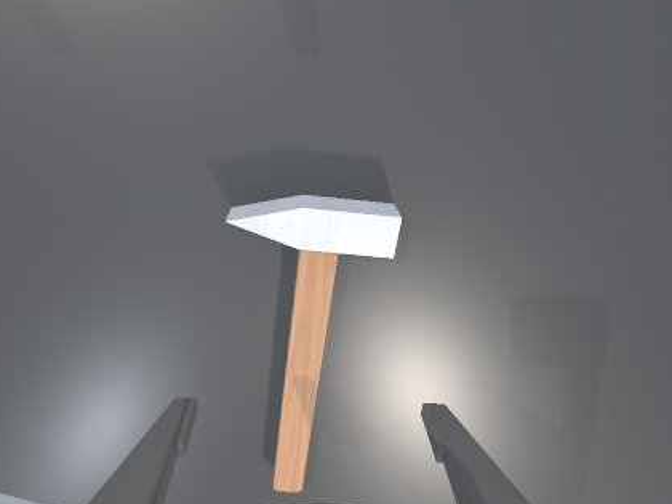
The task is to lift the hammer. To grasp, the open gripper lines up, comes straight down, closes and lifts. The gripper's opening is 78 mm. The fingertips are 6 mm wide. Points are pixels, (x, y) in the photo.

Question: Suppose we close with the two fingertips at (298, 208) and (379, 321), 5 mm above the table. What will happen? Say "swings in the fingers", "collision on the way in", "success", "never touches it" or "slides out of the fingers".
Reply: collision on the way in
